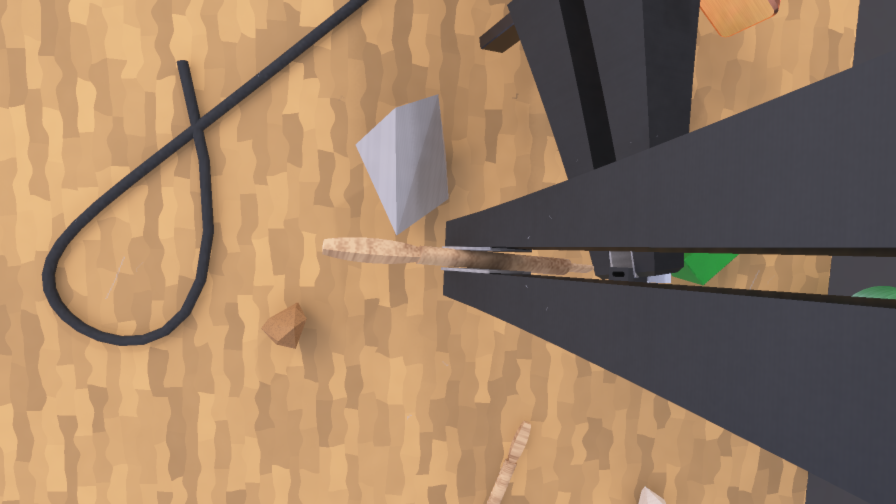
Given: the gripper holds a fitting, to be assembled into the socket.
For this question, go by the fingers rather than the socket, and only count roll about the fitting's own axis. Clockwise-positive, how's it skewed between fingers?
-20°

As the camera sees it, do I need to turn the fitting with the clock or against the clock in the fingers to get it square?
with

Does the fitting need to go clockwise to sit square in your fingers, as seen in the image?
Yes

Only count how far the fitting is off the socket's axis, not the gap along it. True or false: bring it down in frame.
True

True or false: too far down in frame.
False

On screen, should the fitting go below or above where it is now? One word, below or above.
below

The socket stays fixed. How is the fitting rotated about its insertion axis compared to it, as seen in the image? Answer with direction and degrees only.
counterclockwise 20 degrees

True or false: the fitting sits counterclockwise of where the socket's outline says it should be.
True.

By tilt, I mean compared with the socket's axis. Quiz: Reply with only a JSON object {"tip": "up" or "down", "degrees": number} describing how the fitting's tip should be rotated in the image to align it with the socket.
{"tip": "up", "degrees": 2}

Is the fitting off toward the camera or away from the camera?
toward the camera

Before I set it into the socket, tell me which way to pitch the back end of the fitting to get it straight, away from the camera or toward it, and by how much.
Toward the camera by 15°

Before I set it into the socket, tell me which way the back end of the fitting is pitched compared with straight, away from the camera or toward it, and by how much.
Away from the camera by 15°
